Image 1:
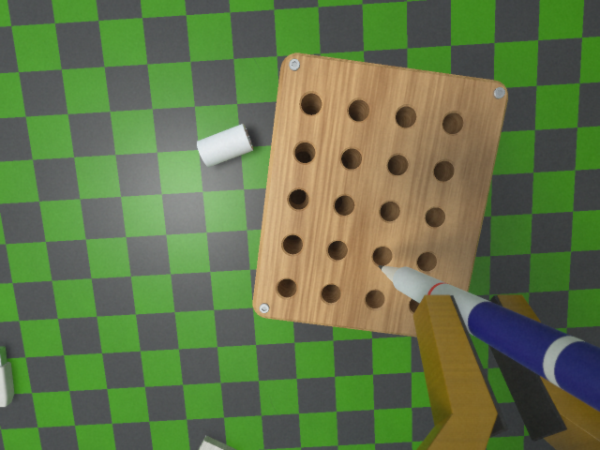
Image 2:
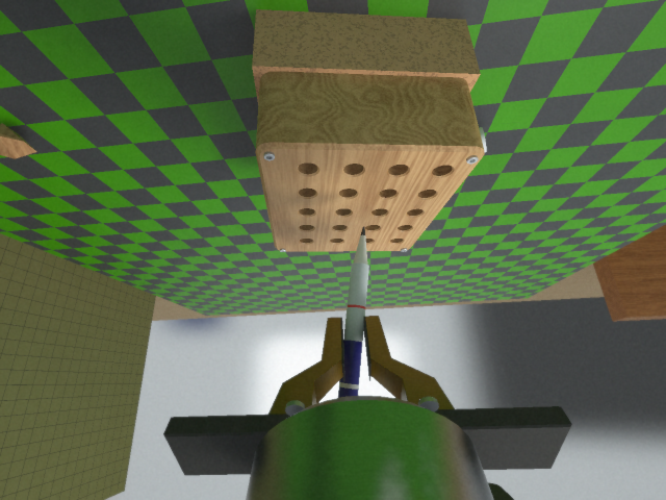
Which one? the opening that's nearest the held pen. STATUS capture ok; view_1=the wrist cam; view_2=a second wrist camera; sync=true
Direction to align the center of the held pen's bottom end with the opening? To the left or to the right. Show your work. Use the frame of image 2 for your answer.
Leading end at (363, 226), opening at (348, 194)
Gap along the axis ≈ 17.2 mm
Pushed straight in, it lands at (361, 193)
Its miss has a component of 13.3 px to the right
Scale that way ≈ 2.12 px/mm
Offset = 13.3 / 2.12 = 6.3 mm
=> Left
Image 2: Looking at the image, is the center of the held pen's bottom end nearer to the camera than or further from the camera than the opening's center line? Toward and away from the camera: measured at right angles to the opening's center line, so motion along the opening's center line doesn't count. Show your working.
Image 2: leading end at (363, 226), opening at (348, 194)
Image 1: leading end at (379, 266), opening at (383, 256)
Let g be the gap along the axis, d the offset away from image 2's camera, and s the offset to the right in image 2
s ≈ 6.3 mm
In image 2 it looks 15.1 mm out along the axis: 0.86 g + 0.51 d - 0.01 s = 15.1
In image 1 it looks 1.2 mm out along the axis: 0.35 g - 0.62 d - 0.7 s = 1.2
Solving: g = 17.2 mm, d = 0.7 mm
=> Further
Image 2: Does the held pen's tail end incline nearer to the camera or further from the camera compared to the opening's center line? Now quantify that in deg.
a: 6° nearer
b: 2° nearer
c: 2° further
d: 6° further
c
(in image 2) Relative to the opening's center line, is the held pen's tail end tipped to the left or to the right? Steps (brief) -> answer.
Leading end at (363, 226)
50 mm back along its center line: (353, 339)
If it were straight, that would be at (372, 339)
The difference has a component of 19.2 px to the left
At about 2.48 px/mm, that's 19.2 / 2.48 = 7.7 mm
Its tail end leans asin(7.7 / 50) = 9° that way, so its leading end points to the right
=> Left
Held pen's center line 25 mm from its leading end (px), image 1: (416, 285)
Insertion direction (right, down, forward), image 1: [0.00, -0.12, 0.99]
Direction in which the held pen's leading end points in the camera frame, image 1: [-0.15, -0.07, 0.99]
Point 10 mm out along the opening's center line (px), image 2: (349, 213)
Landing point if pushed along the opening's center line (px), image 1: (368, 255)
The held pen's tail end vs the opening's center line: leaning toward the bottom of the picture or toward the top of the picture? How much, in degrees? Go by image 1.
3° up
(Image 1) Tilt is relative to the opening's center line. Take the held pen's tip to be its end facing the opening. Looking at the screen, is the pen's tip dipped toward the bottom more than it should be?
Yes
